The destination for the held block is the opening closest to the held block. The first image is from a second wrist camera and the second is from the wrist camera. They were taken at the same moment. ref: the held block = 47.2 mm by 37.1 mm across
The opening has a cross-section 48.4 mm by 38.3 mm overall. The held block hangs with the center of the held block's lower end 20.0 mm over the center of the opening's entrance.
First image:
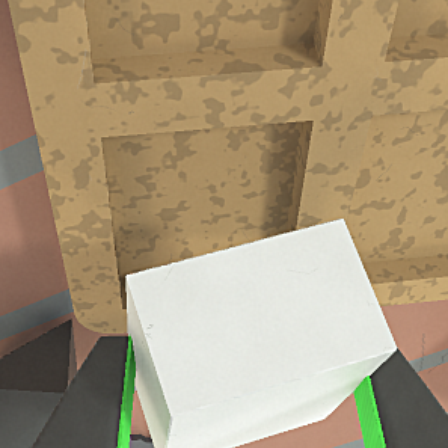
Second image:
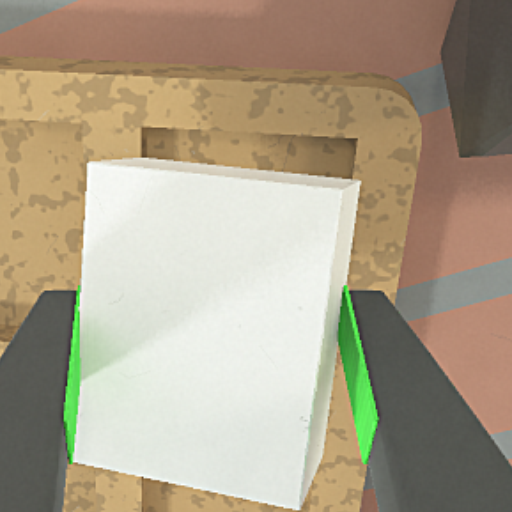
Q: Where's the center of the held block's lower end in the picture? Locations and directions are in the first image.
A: (221, 300)

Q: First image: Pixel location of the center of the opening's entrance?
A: (206, 226)

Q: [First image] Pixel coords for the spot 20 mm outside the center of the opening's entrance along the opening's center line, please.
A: (221, 301)

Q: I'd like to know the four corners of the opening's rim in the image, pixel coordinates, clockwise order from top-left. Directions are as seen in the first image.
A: (100, 137), (313, 120), (285, 292), (122, 309)

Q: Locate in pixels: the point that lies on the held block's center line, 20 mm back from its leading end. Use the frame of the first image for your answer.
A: (255, 398)

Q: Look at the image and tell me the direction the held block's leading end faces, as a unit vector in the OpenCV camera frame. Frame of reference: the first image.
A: [-0.31, -0.92, 0.25]

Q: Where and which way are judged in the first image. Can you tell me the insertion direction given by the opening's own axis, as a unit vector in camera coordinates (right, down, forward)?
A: [-0.14, -0.82, 0.55]

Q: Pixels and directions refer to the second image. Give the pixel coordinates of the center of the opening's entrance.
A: (240, 255)

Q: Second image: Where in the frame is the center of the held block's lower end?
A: (232, 306)

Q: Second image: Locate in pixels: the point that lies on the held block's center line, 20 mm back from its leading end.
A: (201, 331)

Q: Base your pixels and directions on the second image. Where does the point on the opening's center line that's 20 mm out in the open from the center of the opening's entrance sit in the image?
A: (232, 306)

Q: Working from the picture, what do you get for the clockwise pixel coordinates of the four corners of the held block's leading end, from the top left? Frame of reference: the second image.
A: (142, 157), (360, 180), (322, 455), (122, 416)

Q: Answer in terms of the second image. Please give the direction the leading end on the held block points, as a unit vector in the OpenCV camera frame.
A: [0.31, -0.21, 0.93]

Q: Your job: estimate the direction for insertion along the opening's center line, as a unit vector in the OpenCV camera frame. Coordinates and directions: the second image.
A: [0.14, -0.51, 0.85]

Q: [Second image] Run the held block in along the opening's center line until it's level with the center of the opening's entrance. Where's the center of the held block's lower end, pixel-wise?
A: (240, 255)

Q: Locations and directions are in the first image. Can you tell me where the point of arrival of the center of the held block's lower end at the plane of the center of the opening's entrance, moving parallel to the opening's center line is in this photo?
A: (206, 225)

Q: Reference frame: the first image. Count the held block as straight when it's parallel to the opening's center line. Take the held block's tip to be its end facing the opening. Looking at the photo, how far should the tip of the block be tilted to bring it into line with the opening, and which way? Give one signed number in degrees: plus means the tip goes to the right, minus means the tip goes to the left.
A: 8.1°

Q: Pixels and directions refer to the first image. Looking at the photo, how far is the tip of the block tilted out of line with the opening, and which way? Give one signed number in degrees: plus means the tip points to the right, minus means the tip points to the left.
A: -8.1°

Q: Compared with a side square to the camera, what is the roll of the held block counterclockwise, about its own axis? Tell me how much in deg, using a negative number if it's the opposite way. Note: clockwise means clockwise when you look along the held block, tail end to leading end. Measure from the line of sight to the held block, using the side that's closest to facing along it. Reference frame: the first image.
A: -13.2

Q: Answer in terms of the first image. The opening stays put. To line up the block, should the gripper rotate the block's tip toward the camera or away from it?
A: Rotate the tip 19.0° away from the camera.
